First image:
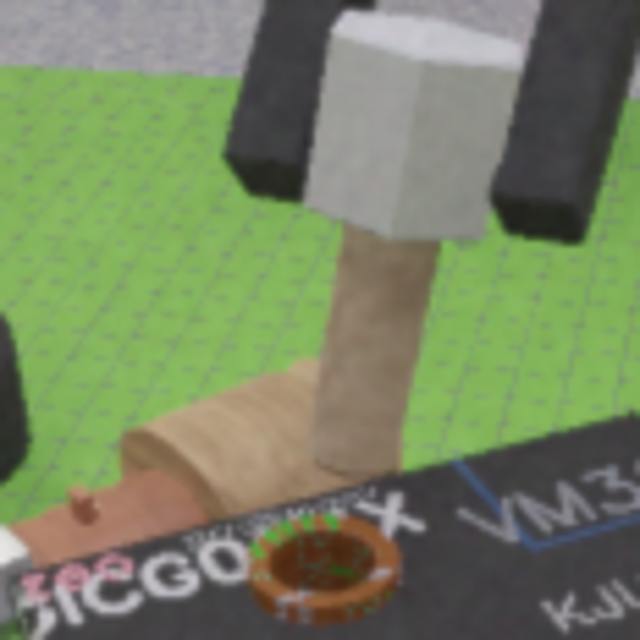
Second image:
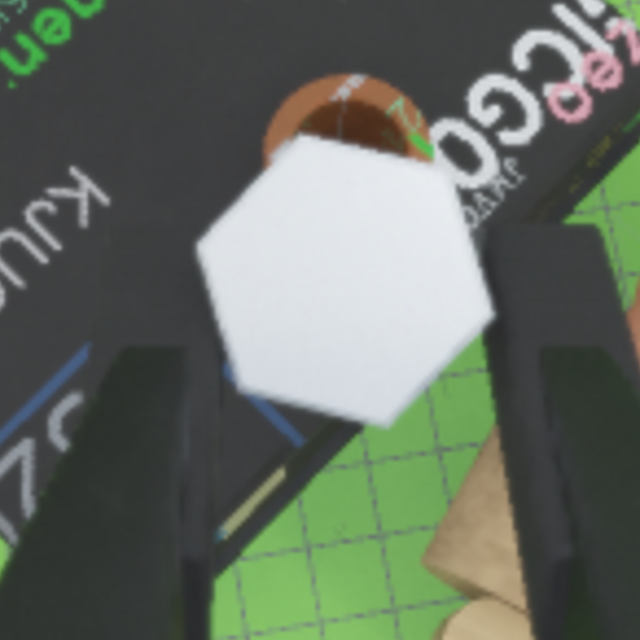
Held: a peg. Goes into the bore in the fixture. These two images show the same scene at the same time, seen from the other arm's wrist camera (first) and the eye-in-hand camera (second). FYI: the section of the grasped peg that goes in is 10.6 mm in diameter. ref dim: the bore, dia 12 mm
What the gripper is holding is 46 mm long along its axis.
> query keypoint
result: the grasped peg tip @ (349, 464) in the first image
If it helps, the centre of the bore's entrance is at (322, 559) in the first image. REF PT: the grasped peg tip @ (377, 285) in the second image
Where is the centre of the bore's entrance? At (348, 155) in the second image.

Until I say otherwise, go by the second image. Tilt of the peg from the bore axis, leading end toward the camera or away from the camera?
away

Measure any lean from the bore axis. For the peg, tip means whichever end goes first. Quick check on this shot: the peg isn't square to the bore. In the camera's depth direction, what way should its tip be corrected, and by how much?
Toward the camera, 14°

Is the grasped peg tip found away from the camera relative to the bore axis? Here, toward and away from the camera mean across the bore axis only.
no

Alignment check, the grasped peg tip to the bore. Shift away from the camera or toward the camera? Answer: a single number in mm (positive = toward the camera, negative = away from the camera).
-13

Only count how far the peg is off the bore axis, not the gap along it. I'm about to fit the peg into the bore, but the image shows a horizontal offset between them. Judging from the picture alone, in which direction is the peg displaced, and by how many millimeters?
Right, 5 mm.

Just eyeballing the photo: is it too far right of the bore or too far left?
It's too far right.

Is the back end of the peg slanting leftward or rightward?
It slants leftward.
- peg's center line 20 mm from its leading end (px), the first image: (381, 293)
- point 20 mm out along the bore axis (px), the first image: (317, 399)
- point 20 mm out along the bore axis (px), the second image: (357, 86)
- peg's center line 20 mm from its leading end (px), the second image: (365, 283)
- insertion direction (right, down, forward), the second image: [0.00, 0.26, 0.97]
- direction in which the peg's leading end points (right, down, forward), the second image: [0.11, 0.03, 0.99]
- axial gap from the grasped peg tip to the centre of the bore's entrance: 3 mm
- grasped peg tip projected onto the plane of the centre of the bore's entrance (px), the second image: (375, 292)
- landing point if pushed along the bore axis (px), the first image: (349, 487)
